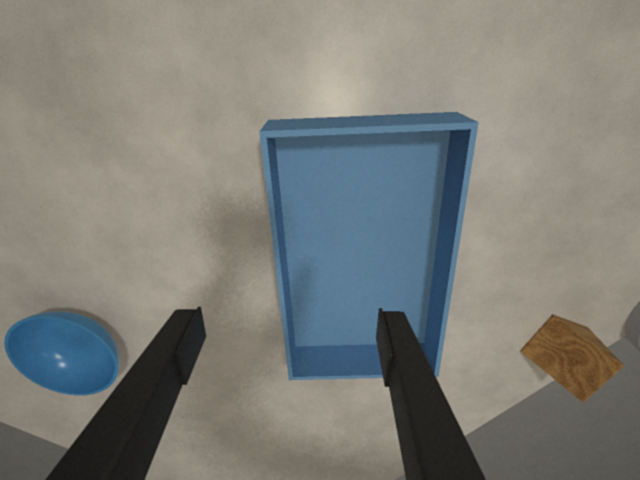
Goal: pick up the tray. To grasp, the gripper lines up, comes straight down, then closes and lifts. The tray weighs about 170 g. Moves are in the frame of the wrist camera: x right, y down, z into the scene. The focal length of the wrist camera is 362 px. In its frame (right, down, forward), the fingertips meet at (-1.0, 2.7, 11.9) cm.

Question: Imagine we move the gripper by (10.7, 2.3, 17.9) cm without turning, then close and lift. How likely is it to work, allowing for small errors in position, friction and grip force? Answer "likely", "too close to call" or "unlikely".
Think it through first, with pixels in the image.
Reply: Open fingertips: (403, 300) and (472, 301)
Their height above the table: 2.9 cm
Way in: clear.
The fingers overlap it by 1.2 cm from their tips.
Width at the pads: 0.3 cm
Once gripped, the pads press on it head-on.
Weight: about 170 g
Center of mass: (361, 257), 7.4 cm horizontally from the middle of where it's gripped
The pads can hold that.
Answer: likely
